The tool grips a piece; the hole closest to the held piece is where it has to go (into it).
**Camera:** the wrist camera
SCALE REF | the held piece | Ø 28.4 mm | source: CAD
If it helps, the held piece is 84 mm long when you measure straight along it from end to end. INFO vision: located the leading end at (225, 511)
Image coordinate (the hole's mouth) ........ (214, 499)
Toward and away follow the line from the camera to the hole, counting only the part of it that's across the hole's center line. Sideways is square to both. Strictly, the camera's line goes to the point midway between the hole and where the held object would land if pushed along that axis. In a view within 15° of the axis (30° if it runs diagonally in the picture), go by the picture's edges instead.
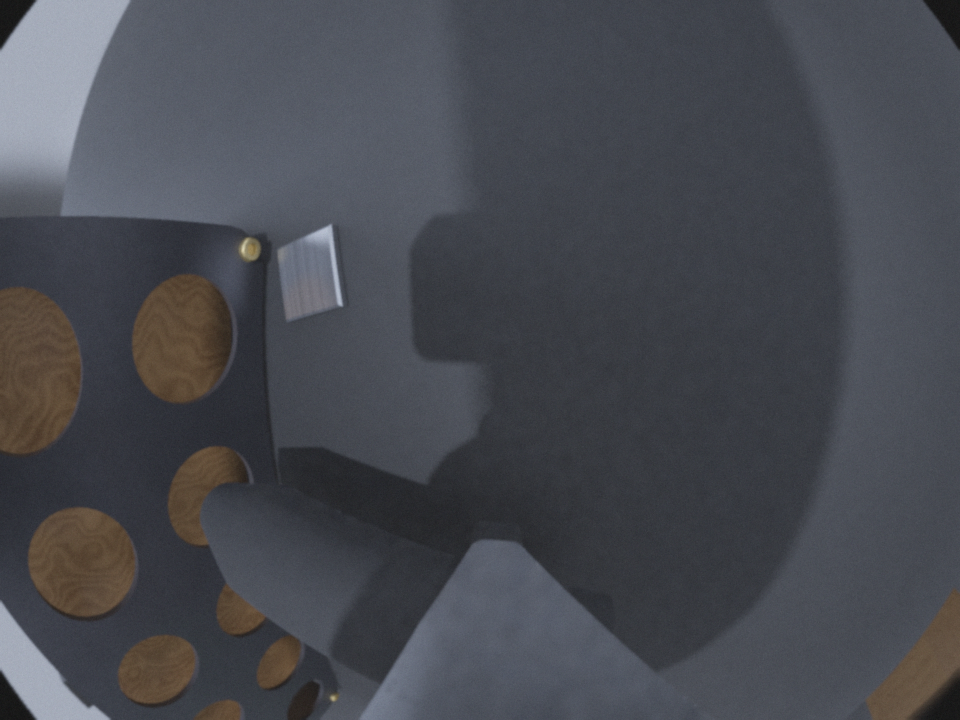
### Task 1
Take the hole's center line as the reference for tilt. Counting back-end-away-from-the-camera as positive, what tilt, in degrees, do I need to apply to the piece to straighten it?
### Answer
-2 degrees

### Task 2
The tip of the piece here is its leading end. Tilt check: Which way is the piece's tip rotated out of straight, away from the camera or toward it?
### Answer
The tip is rotated 2° toward the camera.

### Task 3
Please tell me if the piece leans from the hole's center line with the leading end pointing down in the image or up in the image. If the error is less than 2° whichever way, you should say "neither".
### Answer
neither

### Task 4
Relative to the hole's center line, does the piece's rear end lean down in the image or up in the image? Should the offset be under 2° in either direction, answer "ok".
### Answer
ok

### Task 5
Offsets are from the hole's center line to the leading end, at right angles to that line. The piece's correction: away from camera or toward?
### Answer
Away from the camera.

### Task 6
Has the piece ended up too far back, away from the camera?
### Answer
No
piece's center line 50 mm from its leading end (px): (401, 614)
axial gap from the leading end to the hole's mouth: 6.7 mm
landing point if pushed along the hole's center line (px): (211, 500)
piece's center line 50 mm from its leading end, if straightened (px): (401, 608)
